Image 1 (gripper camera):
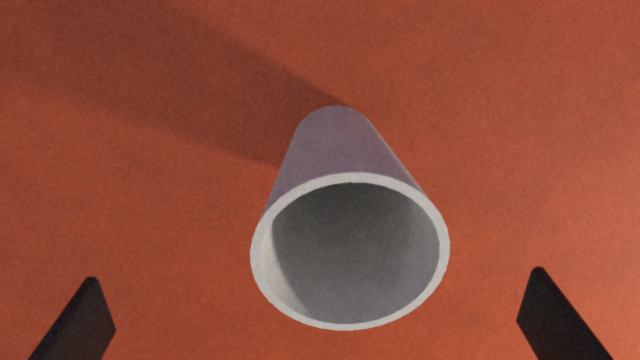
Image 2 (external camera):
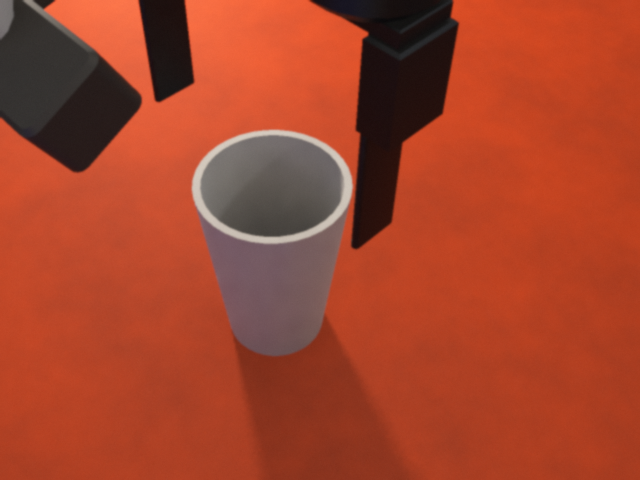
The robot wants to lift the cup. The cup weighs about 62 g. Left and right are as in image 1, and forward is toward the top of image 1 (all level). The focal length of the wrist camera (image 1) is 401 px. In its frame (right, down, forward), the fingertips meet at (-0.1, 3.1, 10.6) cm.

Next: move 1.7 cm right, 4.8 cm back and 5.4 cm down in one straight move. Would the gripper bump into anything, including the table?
No.

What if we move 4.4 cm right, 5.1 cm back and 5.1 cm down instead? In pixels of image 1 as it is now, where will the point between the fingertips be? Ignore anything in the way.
(416, 298)

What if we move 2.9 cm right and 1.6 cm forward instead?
(433, 250)

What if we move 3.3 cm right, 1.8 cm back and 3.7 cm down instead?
(405, 260)

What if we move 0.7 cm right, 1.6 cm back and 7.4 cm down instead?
(330, 203)

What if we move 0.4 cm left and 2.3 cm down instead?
(304, 245)

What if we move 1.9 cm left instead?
(244, 300)
